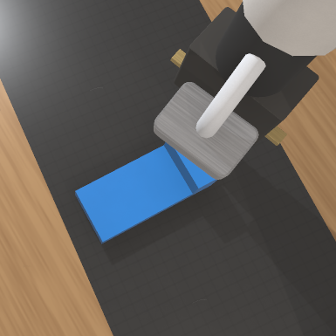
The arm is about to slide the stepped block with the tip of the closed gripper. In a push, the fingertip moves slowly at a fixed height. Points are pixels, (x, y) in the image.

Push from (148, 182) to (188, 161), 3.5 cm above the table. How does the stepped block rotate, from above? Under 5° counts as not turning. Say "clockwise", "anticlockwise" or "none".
none
